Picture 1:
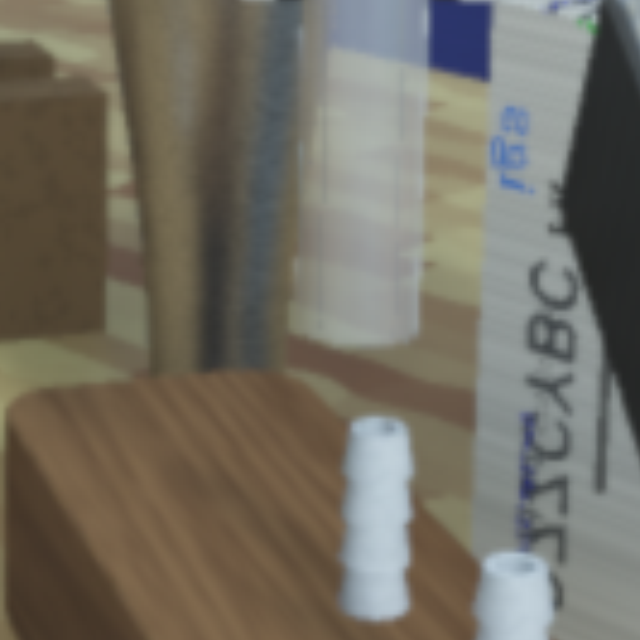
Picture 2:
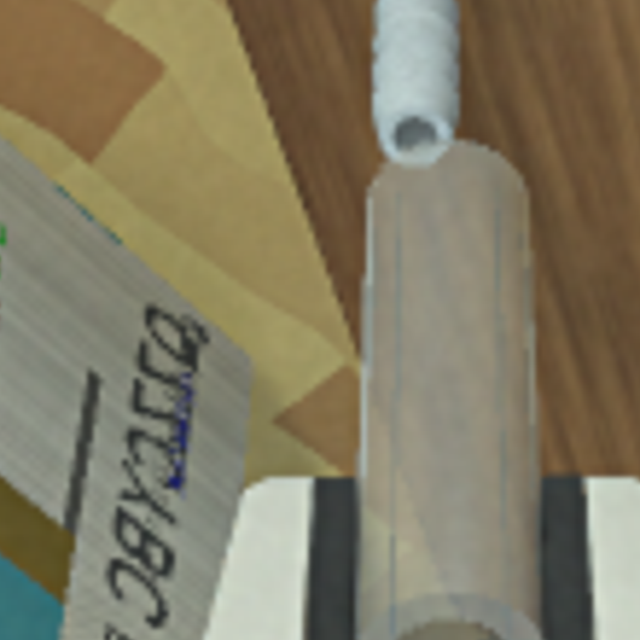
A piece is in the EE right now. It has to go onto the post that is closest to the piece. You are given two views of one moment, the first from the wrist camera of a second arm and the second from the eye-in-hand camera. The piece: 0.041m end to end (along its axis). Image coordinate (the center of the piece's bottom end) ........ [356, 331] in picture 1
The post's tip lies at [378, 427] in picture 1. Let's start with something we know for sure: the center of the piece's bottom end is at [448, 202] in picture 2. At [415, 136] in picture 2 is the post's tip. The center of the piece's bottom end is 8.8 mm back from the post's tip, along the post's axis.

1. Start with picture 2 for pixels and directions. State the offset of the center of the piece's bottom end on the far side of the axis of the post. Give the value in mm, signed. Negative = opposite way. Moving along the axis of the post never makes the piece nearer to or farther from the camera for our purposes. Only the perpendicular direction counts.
-0.5

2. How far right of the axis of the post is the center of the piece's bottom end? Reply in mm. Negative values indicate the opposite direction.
2.2

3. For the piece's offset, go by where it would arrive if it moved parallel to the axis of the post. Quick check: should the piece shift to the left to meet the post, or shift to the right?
It should shift to the left.

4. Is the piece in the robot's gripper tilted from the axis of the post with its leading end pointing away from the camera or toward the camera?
Toward

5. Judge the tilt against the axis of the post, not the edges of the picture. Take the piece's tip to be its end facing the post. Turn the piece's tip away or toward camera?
away
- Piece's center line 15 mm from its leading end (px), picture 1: [361, 158]
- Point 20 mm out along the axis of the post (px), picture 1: [386, 203]
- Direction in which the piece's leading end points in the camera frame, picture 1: [-0.01, 0.98, 0.19]
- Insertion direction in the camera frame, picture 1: [-0.01, 0.97, 0.25]
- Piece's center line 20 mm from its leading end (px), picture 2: [449, 404]
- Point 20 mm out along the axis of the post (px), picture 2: [413, 309]
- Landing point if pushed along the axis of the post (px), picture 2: [447, 130]
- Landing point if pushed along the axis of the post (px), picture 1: [354, 429]
